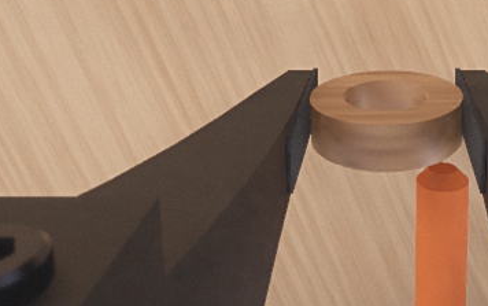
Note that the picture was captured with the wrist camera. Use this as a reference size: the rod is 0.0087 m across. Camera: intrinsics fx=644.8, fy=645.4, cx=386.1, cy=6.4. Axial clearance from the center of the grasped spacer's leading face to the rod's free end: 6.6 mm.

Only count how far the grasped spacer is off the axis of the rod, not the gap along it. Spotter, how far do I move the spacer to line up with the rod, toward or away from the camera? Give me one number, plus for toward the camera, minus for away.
-3.8 mm

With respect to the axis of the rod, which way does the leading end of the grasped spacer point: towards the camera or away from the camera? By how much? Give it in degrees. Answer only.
away, 2°

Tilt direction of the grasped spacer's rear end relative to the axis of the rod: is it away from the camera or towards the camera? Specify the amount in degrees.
towards, 2°
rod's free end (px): (442, 168)
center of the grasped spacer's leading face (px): (386, 138)
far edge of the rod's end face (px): (442, 162)
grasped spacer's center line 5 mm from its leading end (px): (386, 107)
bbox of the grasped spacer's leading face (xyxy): [311, 109, 462, 173]
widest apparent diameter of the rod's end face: 28 px
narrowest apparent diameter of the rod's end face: 12 px
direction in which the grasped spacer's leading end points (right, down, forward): [0.01, 0.98, 0.22]
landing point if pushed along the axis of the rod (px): (386, 177)
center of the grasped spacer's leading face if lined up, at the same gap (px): (443, 129)
